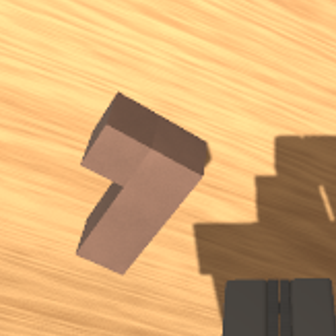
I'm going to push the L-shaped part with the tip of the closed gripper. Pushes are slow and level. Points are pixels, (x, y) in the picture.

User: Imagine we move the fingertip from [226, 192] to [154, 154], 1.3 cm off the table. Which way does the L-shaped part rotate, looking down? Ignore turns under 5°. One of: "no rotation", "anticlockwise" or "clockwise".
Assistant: anticlockwise
